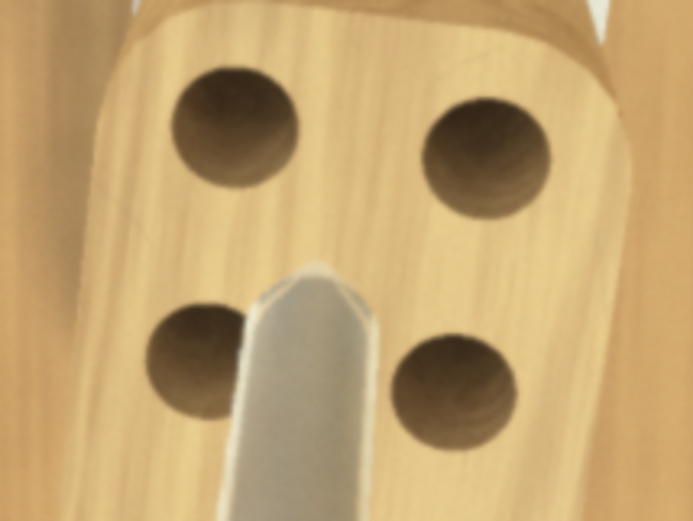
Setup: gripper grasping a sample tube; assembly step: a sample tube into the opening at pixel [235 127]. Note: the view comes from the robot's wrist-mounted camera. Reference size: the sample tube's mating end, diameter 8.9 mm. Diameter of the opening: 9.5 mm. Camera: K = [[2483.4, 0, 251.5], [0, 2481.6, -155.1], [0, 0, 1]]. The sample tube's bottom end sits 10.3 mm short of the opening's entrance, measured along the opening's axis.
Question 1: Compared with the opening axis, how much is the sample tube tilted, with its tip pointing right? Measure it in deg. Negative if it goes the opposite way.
0

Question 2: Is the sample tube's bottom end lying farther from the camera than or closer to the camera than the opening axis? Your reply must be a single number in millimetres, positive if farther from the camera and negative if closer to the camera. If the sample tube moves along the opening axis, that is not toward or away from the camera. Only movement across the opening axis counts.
6.4

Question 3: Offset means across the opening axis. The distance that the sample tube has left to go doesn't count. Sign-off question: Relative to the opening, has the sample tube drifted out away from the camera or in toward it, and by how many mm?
Out away from the camera, 6.4 mm

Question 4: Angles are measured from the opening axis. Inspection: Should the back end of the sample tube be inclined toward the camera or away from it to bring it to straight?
The back end should be inclined 8° toward the camera.

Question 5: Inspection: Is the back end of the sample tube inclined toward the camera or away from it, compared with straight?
The back end is inclined 8° away from the camera.

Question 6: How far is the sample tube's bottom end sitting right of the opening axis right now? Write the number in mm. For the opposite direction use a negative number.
7.2

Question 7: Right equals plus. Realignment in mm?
-7.2 mm
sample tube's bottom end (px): [317, 274]
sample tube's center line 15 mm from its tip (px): [305, 391]
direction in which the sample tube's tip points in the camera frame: [0.08, -0.34, 0.94]
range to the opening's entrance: 18.3 cm
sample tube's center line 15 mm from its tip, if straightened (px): [310, 363]
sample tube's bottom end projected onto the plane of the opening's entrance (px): [321, 222]
